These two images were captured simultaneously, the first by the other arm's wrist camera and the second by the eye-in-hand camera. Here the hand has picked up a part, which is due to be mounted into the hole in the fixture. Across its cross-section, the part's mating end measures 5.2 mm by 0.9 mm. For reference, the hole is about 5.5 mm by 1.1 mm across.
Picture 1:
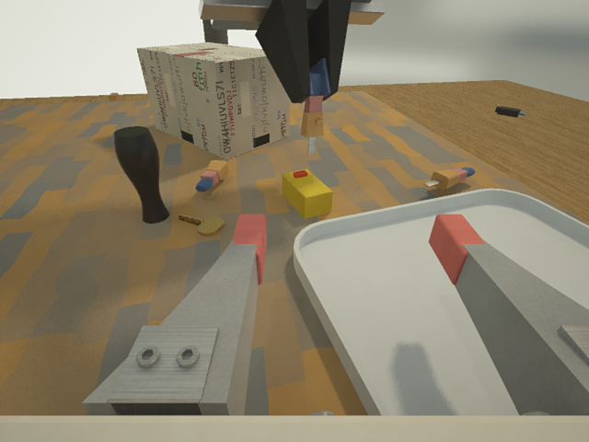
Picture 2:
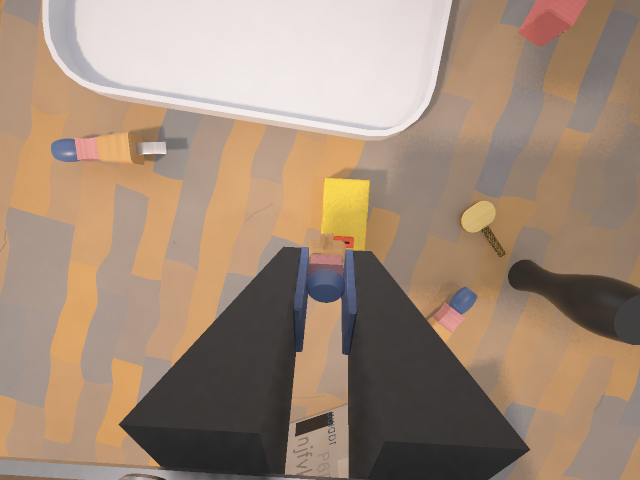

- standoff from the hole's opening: 11.4 mm

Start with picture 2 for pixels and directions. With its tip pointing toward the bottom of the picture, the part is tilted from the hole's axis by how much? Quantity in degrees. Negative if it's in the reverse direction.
-3.6

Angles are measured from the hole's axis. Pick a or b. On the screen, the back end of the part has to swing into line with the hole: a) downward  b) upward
b
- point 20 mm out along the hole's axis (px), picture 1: (301, 143)
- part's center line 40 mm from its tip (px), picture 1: (313, 90)

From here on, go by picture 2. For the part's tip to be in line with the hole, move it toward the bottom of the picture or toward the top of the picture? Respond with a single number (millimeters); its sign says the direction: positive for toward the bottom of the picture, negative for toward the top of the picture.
0.5

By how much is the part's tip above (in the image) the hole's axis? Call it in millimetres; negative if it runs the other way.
0.5

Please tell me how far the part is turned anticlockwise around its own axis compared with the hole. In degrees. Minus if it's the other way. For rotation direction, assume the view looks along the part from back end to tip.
0.5
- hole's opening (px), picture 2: (343, 242)
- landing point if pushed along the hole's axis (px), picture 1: (310, 170)
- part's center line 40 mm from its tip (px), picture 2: (325, 280)
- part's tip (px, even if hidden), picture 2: (326, 245)
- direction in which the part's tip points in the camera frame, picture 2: [0.03, -0.21, 0.98]
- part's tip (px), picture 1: (311, 154)
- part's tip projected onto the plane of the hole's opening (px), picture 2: (325, 241)
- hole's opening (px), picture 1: (300, 172)

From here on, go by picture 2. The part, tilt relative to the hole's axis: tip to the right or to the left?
right

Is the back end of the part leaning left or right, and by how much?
Left, 2.1°

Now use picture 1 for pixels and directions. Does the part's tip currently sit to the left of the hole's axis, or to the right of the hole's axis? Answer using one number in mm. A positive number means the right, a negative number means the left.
7.0

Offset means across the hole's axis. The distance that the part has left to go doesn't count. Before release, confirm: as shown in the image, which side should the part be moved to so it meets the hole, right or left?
Left
